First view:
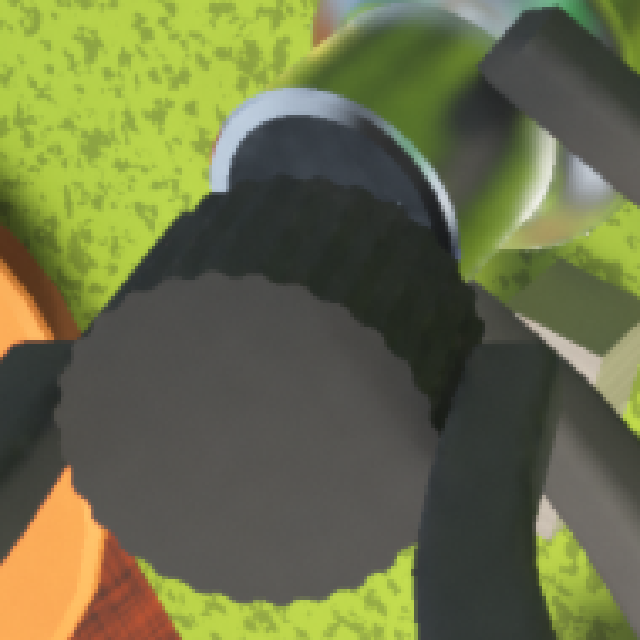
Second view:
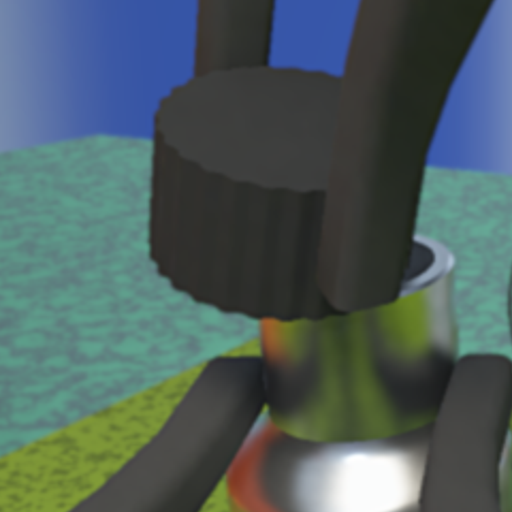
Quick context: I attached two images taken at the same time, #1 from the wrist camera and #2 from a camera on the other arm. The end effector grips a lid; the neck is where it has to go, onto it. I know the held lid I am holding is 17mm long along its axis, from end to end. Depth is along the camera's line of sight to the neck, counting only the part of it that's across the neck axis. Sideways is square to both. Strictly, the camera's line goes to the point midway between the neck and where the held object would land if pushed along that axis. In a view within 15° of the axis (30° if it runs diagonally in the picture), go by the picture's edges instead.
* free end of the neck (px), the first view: (329, 220)
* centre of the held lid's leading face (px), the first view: (311, 333)
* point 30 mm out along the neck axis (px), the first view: (106, 423)
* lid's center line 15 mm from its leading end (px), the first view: (256, 429)
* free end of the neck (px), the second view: (354, 263)
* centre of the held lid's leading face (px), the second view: (283, 246)
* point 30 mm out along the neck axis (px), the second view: (332, 34)
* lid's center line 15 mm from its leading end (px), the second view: (295, 139)
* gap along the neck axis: 4.7 mm
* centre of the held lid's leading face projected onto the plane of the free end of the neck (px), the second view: (287, 281)
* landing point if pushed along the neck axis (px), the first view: (340, 304)

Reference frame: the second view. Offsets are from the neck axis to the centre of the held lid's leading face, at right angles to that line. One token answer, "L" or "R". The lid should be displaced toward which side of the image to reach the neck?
R

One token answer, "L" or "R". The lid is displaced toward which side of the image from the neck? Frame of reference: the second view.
L

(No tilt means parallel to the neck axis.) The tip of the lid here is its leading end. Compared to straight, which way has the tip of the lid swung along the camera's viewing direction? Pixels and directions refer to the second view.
Away from the camera

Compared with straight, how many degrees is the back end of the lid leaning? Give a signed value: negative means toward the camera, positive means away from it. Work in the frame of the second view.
-14.0°

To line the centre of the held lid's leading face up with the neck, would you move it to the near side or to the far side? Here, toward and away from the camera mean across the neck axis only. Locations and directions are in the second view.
far side
